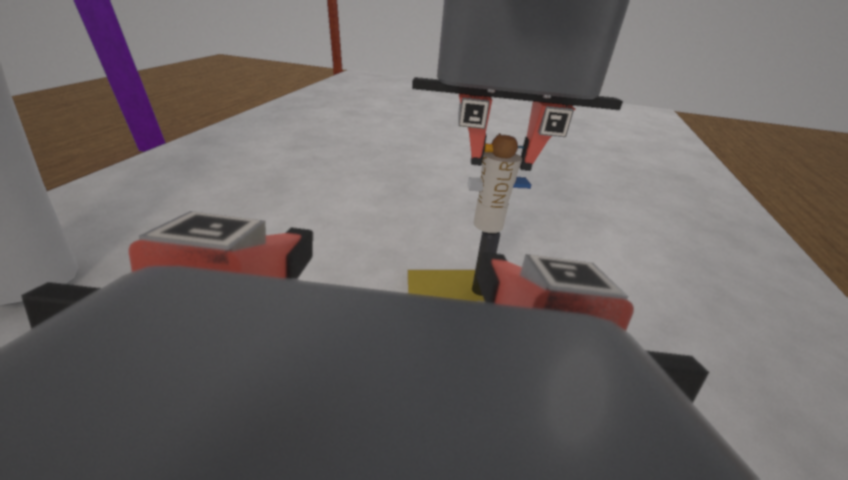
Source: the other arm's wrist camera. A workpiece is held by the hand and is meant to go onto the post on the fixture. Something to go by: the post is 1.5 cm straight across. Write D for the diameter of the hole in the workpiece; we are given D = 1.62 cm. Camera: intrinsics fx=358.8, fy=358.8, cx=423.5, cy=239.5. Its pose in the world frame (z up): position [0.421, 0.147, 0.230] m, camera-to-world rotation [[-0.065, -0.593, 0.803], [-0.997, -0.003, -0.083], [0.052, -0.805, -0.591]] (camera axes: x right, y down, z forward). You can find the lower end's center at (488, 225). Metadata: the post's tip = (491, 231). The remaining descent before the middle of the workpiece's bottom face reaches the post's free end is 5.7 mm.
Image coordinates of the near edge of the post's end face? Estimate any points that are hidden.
(490, 235)

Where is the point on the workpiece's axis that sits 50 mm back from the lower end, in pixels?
(500, 163)

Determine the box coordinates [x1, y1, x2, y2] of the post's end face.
[484, 227, 498, 235]

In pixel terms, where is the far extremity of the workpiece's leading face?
(489, 218)

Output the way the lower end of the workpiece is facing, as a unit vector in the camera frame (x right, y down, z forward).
[-0.08, 0.85, 0.53]

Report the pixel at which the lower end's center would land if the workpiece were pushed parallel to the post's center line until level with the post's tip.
(487, 231)

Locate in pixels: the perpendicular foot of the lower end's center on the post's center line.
(492, 225)

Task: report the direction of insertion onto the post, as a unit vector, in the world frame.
[0.00, 0.00, -1.00]

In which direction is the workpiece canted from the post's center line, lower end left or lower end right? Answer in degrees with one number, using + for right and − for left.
-1

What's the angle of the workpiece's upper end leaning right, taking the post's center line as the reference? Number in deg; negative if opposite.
1

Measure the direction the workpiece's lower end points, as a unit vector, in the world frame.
[-0.07, 0.04, -1.00]

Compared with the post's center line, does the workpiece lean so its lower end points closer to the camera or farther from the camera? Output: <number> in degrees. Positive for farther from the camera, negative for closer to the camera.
-5

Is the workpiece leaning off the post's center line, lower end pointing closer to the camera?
yes

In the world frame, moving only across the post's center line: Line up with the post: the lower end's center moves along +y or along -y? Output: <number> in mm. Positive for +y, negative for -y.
-4

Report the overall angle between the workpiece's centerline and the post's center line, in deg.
5°
